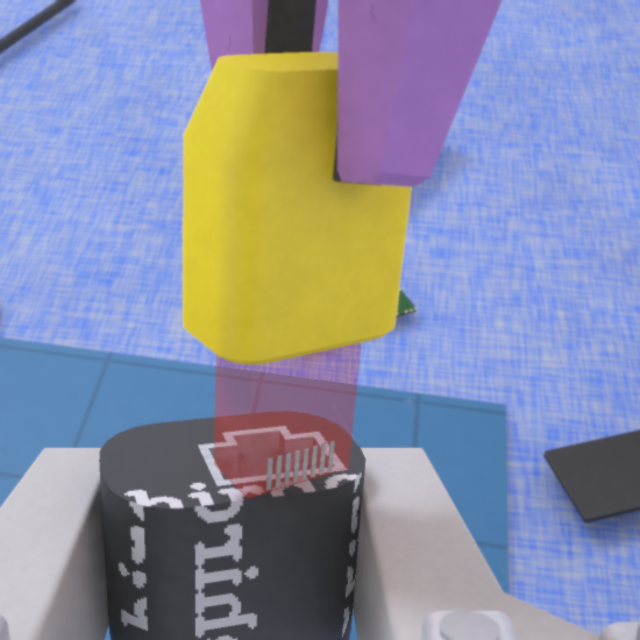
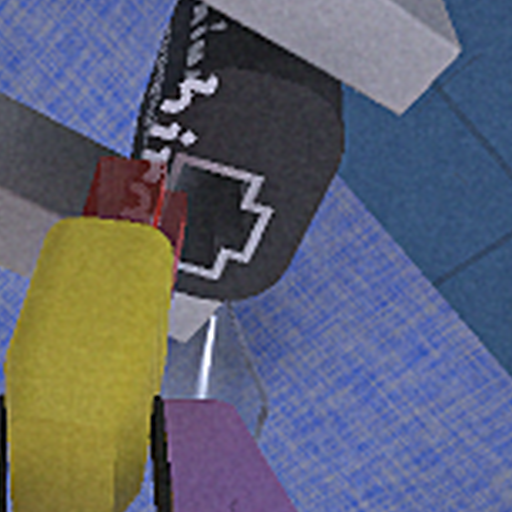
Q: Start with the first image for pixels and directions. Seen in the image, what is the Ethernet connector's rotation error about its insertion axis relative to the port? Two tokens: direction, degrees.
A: anticlockwise 15
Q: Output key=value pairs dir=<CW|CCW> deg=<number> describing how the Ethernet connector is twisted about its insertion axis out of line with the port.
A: dir=CCW deg=15
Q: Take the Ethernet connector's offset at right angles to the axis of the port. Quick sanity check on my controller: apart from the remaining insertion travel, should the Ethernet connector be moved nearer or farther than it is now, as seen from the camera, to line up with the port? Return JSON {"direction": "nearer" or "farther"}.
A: {"direction": "farther"}
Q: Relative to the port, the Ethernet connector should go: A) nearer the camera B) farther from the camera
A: B
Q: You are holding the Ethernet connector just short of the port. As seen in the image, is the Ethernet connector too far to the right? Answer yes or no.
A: Yes
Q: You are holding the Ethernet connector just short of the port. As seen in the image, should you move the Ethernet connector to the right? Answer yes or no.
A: No
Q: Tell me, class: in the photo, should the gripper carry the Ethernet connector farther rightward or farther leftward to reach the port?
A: It should carry it farther leftward.
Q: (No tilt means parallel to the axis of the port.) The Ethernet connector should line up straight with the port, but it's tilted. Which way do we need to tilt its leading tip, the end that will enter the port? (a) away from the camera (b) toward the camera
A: b
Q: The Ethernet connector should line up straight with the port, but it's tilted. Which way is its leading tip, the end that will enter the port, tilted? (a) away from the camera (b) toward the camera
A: a
